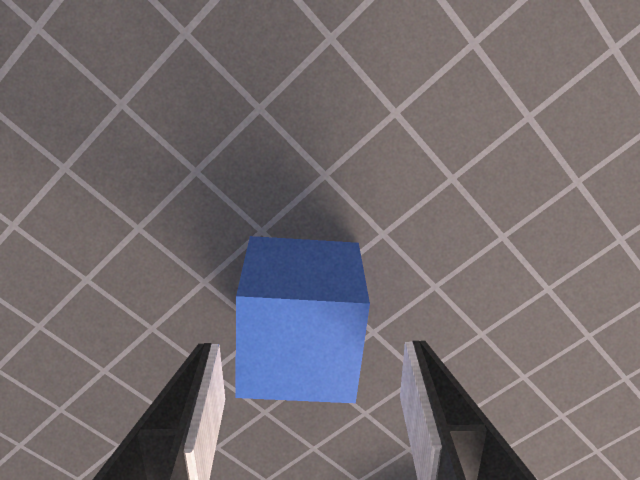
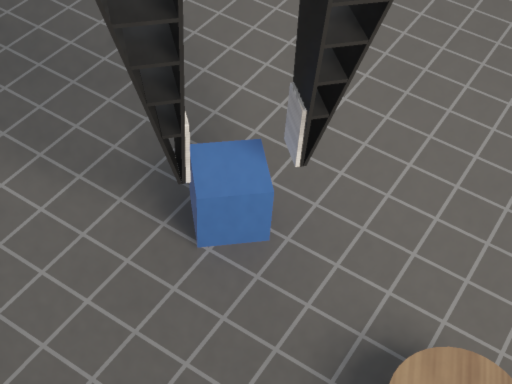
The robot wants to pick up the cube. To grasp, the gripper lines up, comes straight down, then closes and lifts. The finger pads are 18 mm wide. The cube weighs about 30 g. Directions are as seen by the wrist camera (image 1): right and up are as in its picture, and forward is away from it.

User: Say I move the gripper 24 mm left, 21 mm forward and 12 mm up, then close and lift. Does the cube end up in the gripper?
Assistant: No
